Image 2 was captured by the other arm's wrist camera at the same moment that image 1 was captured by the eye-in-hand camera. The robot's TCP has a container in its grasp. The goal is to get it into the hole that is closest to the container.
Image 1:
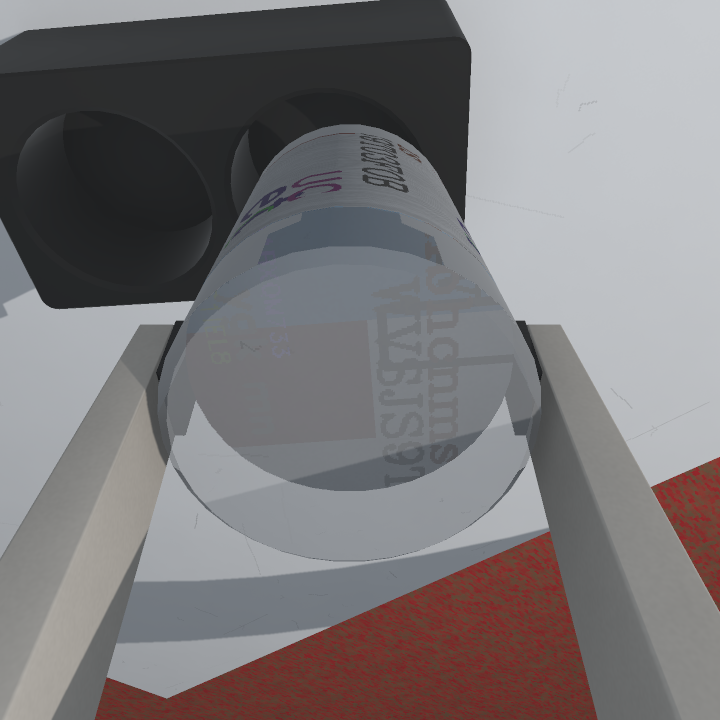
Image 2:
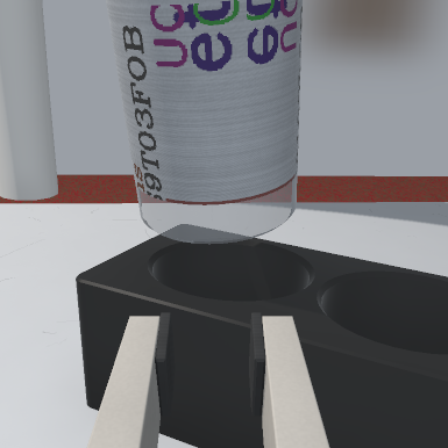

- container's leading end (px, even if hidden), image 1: (350, 228)
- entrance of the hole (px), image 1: (327, 195)
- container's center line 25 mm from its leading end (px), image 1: (350, 256)
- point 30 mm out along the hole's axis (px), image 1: (323, 238)
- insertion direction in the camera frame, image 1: [0.00, -0.65, 0.76]
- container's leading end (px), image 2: (218, 209)
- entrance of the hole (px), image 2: (231, 265)
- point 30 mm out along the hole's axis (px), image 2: (235, 195)
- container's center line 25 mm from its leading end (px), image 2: (214, 148)
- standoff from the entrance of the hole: 22.7 mm
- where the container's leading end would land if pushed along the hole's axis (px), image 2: (215, 260)
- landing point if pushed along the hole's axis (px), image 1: (351, 197)
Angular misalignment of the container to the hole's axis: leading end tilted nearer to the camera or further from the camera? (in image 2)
further
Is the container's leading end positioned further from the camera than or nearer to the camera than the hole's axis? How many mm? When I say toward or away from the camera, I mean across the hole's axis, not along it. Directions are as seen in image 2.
4.6 mm further
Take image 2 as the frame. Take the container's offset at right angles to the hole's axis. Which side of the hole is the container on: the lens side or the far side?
the far side
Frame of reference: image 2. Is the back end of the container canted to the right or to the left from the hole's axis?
left
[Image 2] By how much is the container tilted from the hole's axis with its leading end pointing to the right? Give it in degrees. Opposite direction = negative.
6
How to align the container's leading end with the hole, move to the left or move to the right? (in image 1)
left
